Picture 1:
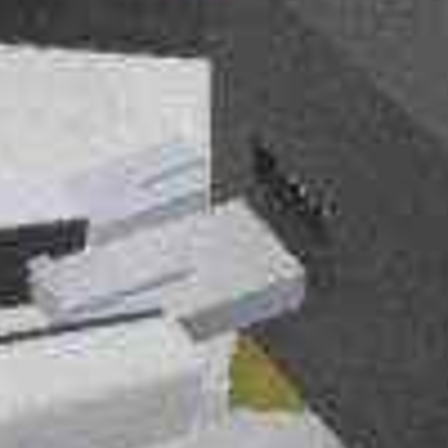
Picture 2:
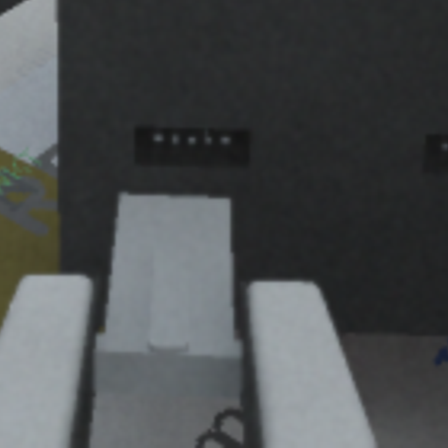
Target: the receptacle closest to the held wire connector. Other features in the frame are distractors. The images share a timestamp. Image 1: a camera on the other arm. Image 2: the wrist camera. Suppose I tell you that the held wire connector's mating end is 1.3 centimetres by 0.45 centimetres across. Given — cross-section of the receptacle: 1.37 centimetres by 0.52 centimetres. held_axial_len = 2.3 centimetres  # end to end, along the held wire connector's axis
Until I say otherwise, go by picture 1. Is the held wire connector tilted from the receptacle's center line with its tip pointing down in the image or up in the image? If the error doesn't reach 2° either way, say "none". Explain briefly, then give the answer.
Tip at [273, 250]
20 mm back along its center line: [93, 313]
If it were straight, that would be at [95, 316]
The difference has a component of 2.6 px up in the image
At about 10.42 px/mm, that's 2.6 / 10.42 = 0.2 mm
Its tail end leans asin(0.2 / 20) = 1° that way, so its tip points down in the image
So: none

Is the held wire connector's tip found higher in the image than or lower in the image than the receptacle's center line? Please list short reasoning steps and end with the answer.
Tip at [273, 250], receptacle at [289, 195]
Gap along the axis ≈ 0.4 mm
Pushed straight in, it lands at [277, 249]
Its miss has a component of 46.9 px down in the image
Scale that way ≈ 10.0 px/mm
Offset = 46.9 / 10.0 = 4.7 mm
So: lower

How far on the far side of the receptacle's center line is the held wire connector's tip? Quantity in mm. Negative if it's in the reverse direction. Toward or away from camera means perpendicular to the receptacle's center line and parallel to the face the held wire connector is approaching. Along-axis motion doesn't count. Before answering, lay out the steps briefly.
Picture 1: tip at [273, 250], receptacle at [289, 195]
Picture 2: tip at [174, 210], receptacle at [191, 147]
Let g be the gap along the axis, d the offset away from picture 1's camera, and s the offset downward in picture 1
s ≈ 4.7 mm
In picture 1 it looks 3.4 mm out along the axis: 0.9 g + 0.43 d - 0.01 s = 3.4
In picture 2 it looks -2.1 mm across the axis (right is positive): -0.74 d + 0.67 s = -2.1
Solving: g = 0.4 mm, d = 7.1 mm
So: 7.1

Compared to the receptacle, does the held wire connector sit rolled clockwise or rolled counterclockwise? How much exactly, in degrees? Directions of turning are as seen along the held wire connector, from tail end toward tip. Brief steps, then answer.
Across its tip, its midline runs from [273, 267] to [274, 233]
Matched to the receptacle, that would run from [273, 267] to [274, 233]
So it's rolled about 0°
So: 0°

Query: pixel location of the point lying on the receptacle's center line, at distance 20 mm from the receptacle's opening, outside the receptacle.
[103, 260]

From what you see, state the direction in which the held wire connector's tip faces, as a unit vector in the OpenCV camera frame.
[0.81, -0.34, 0.47]

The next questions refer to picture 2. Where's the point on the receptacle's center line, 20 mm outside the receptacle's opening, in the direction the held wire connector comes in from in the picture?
[192, 275]

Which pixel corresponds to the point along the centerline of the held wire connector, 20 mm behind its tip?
[168, 347]

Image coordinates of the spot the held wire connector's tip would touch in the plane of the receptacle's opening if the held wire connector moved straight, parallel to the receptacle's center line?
[174, 208]

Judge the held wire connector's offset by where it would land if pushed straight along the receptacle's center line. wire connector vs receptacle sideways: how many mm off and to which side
2.0 mm, left

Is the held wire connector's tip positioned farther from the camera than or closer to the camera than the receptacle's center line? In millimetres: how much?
farther, 8.3 mm

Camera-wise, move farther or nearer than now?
Nearer
